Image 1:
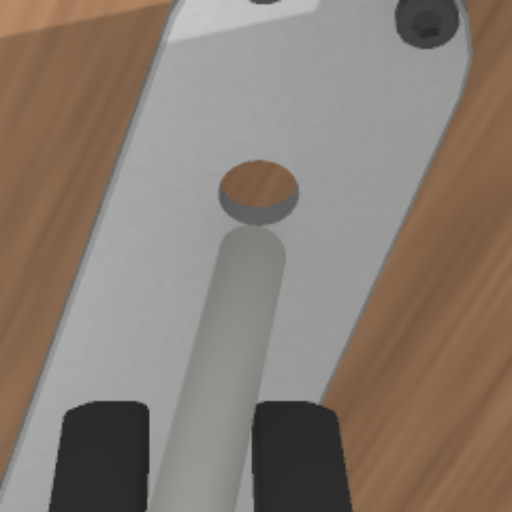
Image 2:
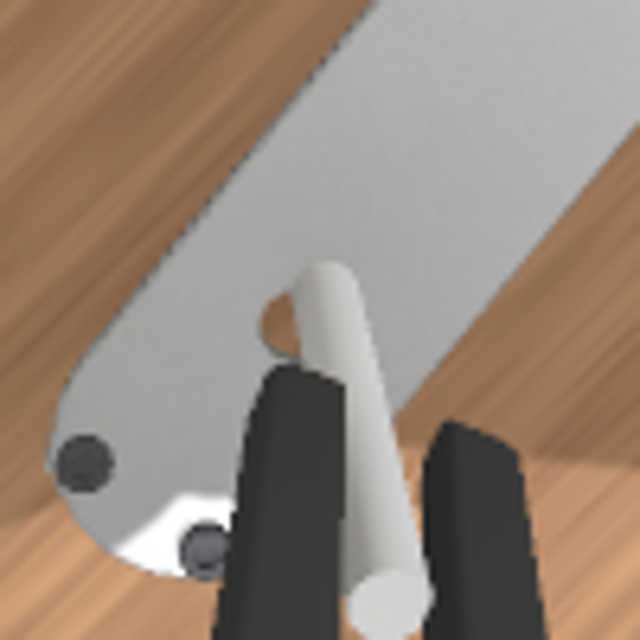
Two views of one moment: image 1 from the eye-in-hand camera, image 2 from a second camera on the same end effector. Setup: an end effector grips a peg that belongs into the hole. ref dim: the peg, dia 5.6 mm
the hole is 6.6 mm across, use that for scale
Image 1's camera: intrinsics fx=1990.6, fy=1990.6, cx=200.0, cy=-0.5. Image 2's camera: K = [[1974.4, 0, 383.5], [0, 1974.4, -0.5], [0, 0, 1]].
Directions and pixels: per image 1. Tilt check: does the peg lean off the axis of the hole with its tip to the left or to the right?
right
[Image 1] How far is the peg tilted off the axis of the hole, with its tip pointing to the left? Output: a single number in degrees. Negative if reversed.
-7
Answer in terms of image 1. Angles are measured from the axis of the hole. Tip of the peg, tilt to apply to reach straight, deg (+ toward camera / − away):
10°
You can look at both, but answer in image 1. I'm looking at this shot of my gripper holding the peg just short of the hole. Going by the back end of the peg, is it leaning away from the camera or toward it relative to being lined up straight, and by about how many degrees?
Toward the camera, 10°
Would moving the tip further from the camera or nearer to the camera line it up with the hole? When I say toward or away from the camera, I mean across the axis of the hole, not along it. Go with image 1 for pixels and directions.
nearer
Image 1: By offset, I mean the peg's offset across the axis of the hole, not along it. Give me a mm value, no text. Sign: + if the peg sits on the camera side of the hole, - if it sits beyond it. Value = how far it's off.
-4.4
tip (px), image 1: x=252, y=255
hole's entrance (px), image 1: x=258, y=193
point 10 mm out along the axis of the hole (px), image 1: x=260, y=271
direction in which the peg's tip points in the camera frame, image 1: [0.14, -0.35, 0.93]
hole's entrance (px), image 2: x=298, y=327
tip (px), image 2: x=325, y=291
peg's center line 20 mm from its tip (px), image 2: x=353, y=429
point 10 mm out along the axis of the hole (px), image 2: x=304, y=368
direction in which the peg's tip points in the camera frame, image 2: [-0.13, -0.37, 0.92]
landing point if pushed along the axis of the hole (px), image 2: x=323, y=281
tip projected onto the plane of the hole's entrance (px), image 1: x=251, y=236
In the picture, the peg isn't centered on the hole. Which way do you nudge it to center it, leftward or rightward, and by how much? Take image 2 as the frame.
Leftward, 2.6 mm
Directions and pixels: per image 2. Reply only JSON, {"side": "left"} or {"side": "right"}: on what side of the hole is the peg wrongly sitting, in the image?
{"side": "right"}
